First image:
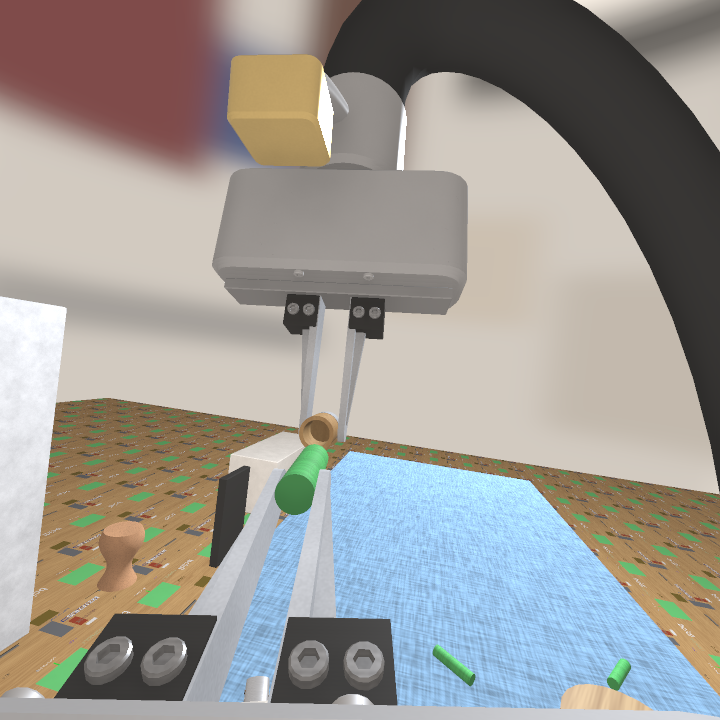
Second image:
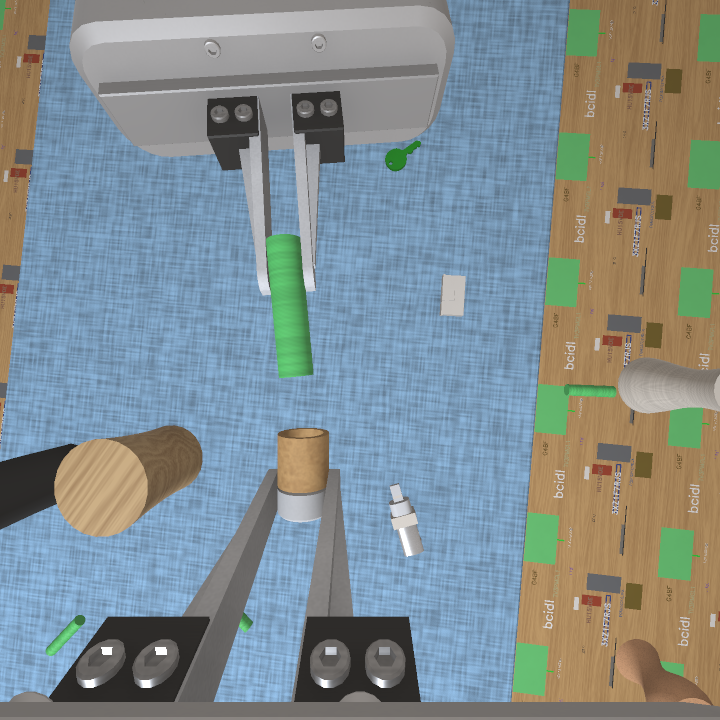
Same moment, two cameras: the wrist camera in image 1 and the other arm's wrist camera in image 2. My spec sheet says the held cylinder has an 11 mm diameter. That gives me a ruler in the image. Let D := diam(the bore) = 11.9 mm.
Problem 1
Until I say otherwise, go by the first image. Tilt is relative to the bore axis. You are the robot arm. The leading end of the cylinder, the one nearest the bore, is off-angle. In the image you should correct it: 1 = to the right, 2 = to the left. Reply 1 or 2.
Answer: 1

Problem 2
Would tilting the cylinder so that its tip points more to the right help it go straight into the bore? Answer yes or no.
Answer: yes

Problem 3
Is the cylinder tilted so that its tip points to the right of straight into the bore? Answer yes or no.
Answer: no

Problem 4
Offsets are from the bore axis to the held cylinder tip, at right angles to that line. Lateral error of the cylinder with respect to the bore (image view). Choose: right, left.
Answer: Right

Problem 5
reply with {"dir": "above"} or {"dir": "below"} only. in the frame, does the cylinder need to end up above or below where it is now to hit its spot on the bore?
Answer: {"dir": "above"}
